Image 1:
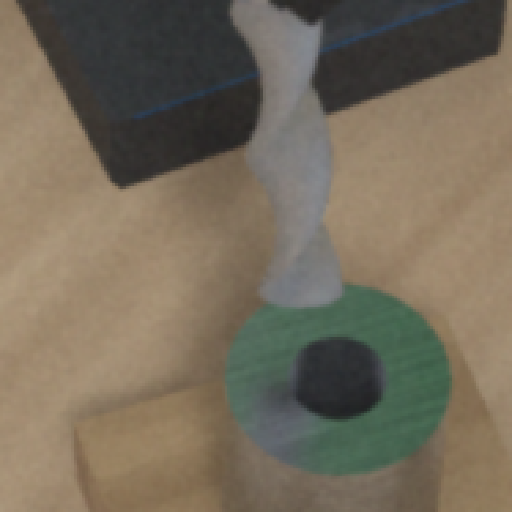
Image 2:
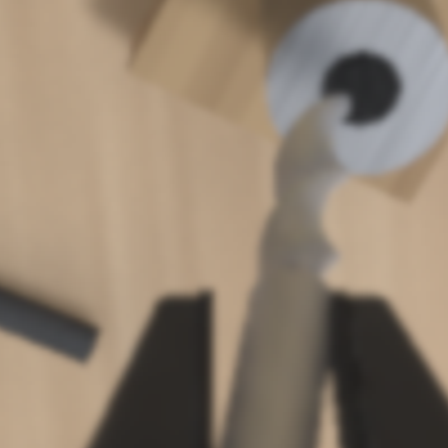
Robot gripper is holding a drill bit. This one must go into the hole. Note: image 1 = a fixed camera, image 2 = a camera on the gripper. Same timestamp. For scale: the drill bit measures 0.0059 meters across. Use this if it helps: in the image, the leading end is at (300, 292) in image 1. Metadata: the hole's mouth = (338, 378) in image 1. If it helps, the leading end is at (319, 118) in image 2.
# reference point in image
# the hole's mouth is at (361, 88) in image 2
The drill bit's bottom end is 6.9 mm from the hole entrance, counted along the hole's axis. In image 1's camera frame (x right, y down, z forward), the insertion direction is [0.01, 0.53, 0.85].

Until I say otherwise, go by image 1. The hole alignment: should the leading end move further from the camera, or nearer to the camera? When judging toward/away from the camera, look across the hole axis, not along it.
Nearer
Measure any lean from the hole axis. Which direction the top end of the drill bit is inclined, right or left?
It is inclined to the left.
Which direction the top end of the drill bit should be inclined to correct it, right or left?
It should be inclined to the right.
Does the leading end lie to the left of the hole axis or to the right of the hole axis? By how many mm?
2.9 mm left
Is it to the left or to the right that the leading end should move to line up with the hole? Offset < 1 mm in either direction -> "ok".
Right
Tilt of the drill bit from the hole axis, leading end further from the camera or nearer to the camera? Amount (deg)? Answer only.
3.7° nearer
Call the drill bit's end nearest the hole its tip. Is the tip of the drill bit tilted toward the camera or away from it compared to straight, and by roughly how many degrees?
Toward the camera, 3.7°
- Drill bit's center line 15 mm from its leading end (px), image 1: (288, 156)
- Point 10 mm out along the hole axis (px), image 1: (342, 300)
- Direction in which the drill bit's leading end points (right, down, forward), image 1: [0.09, 0.58, 0.81]
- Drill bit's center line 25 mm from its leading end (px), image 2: (299, 249)
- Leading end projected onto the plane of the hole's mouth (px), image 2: (315, 88)
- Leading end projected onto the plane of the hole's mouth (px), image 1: (298, 345)
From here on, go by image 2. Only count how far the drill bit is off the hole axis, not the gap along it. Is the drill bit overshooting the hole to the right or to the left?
left
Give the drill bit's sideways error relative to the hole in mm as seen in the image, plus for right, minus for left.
-3.8 mm
